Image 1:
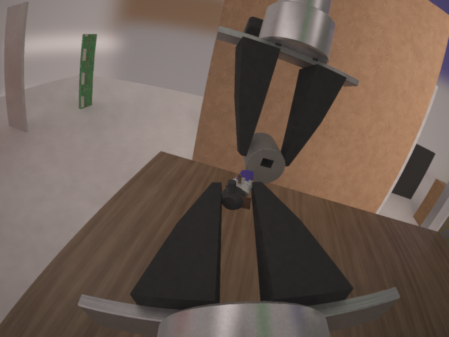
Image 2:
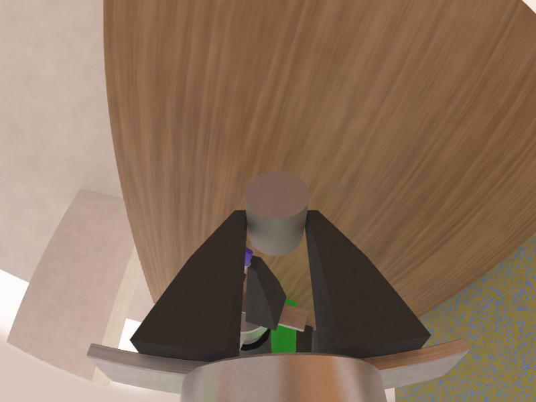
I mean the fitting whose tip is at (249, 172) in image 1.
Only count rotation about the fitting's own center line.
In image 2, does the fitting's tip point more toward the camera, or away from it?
Toward
